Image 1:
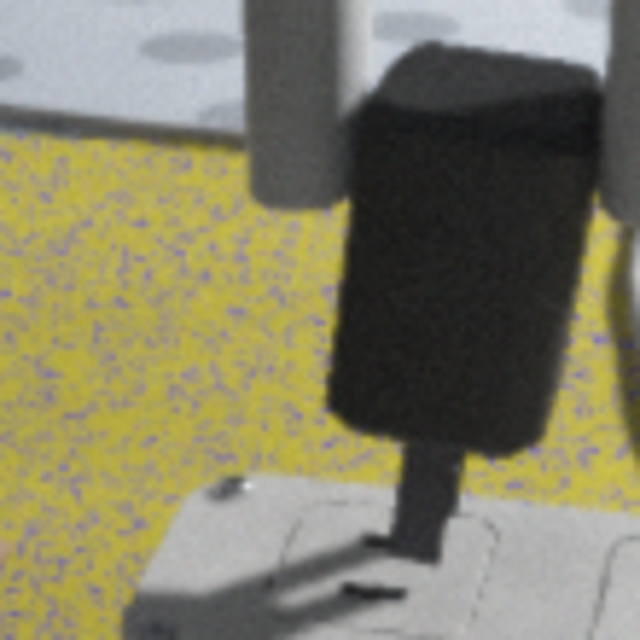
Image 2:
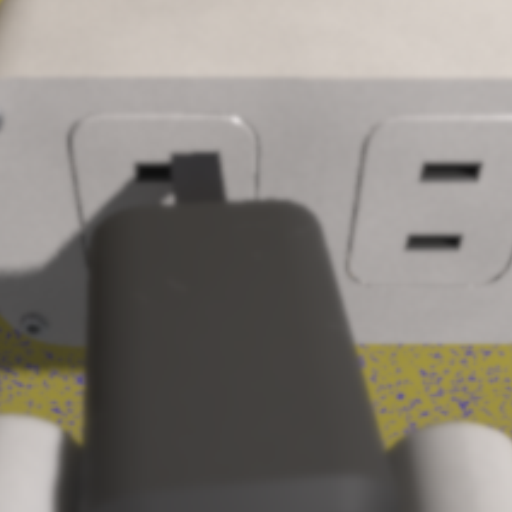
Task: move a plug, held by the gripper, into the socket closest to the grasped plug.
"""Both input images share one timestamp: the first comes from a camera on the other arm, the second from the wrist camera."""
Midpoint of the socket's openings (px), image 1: [381, 566]
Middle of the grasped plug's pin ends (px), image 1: [422, 536]
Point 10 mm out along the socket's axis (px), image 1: [384, 493]
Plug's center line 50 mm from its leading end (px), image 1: [484, 143]
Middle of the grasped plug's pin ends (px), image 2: [195, 194]
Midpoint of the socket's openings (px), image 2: [167, 209]
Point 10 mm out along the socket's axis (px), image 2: [164, 257]
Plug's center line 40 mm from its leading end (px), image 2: [224, 439]
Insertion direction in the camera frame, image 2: [-0.02, -0.71, 0.71]
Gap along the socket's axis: 2.3 mm
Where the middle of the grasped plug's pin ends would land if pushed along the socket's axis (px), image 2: [196, 184]
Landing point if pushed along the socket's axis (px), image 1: [421, 553]
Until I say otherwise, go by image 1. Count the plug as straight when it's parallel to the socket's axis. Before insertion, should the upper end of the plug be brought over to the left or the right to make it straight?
left
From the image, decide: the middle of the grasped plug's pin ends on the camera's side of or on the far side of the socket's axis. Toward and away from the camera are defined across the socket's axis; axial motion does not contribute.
Far side
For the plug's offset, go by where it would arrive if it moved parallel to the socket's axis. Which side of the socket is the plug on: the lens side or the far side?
the far side
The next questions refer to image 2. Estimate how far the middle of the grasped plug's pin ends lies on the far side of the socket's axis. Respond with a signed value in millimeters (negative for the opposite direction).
-4.6
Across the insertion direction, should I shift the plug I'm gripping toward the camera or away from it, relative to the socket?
I should shift it away from the camera.
